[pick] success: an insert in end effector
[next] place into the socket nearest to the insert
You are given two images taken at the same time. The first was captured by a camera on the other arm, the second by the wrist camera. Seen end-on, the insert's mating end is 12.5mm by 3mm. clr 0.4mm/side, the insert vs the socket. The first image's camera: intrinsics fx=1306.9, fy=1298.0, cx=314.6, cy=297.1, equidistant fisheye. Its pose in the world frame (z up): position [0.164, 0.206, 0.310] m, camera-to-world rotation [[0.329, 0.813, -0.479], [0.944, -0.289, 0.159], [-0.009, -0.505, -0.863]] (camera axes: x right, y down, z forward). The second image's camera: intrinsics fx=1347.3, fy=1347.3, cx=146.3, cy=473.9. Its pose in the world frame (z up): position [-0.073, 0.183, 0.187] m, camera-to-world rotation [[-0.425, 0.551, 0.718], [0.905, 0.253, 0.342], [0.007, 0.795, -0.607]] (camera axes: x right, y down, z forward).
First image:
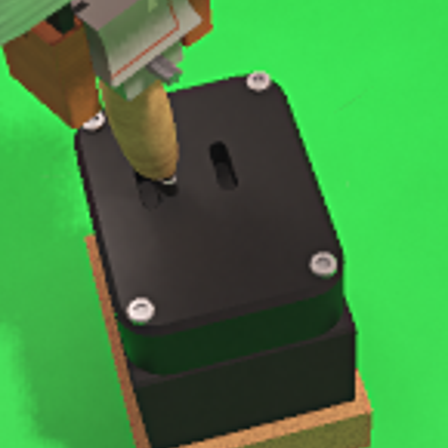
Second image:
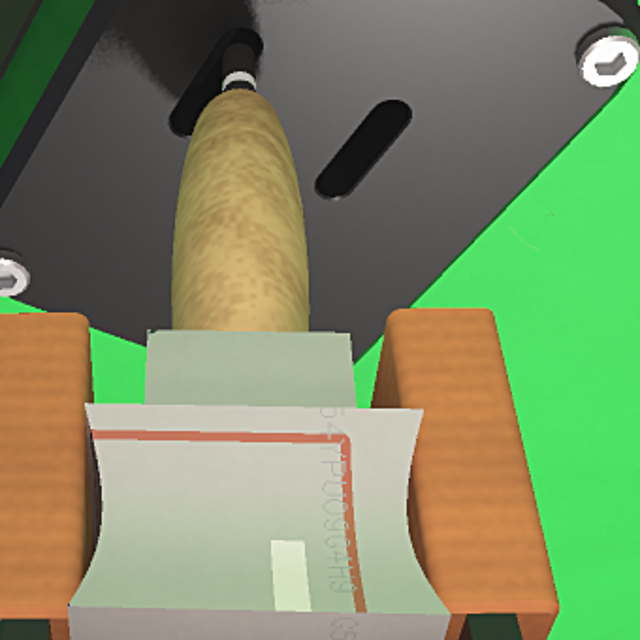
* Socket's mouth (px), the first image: (147, 184)
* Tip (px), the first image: (157, 180)
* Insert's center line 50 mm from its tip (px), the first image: (115, 28)
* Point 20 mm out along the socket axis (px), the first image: (136, 128)
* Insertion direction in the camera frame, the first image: [0.01, 0.50, 0.86]
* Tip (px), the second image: (236, 97)
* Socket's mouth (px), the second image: (214, 85)
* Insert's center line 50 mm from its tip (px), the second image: (243, 505)
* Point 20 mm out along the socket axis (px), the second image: (223, 228)
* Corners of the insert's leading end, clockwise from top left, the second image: (223, 44), (254, 44), (248, 148), (219, 147)
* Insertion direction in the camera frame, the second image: [-0.01, -0.79, 0.61]
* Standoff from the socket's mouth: 0.4 mm
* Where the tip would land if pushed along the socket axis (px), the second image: (236, 95)
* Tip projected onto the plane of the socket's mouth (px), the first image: (158, 181)

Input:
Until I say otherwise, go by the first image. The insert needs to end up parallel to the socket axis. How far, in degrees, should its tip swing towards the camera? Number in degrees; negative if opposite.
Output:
-1

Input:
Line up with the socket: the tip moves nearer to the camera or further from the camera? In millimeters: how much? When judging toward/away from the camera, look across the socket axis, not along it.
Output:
Nearer, 0.2 mm

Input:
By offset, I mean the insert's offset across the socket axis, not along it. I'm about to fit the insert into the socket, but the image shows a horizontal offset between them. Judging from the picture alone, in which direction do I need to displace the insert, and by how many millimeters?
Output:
Left, 2.4 mm.

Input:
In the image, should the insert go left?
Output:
Yes

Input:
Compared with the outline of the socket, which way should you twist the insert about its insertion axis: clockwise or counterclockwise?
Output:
Twist it clockwise.

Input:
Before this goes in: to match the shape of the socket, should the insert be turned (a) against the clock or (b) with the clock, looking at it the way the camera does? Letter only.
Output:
b

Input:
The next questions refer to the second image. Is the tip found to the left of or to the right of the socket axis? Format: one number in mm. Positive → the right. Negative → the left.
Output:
2.0

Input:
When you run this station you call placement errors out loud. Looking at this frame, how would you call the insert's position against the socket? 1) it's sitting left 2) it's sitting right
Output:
2

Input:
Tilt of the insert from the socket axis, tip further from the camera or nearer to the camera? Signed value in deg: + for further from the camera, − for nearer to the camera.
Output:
2

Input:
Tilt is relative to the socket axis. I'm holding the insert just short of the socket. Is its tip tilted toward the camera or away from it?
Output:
Away from the camera.
